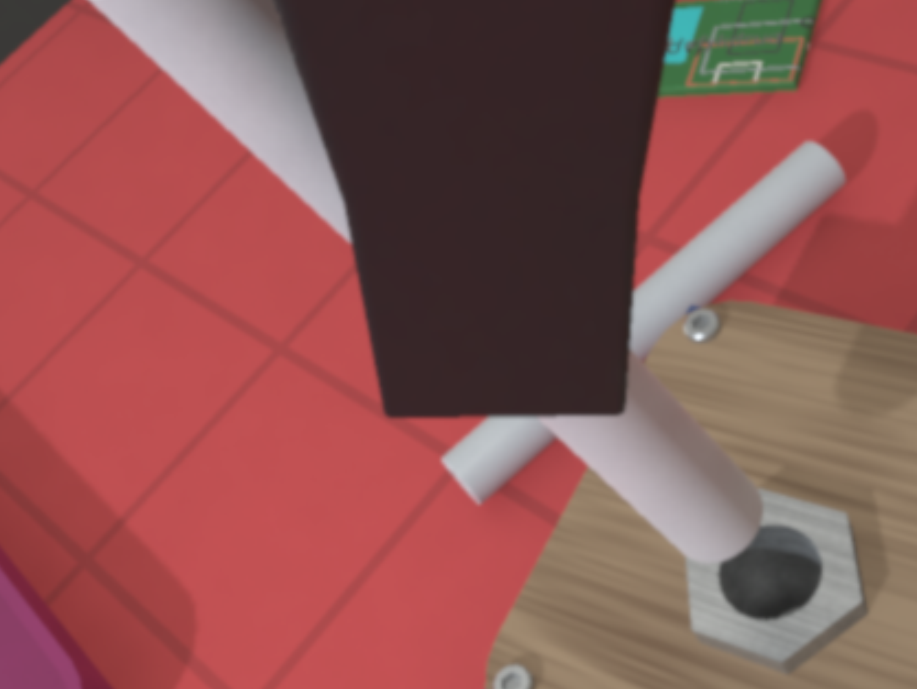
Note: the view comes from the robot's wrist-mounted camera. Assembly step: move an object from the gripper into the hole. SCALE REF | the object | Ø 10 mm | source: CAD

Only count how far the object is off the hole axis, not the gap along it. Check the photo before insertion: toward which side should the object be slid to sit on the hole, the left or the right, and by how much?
The right, 2 mm
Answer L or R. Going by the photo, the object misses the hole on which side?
L
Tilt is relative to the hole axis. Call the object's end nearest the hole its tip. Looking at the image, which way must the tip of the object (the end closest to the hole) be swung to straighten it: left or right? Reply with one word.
left
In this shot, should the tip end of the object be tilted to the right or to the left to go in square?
It should be tilted to the left.
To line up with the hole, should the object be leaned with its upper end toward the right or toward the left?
Its upper end should be leaned toward the right.
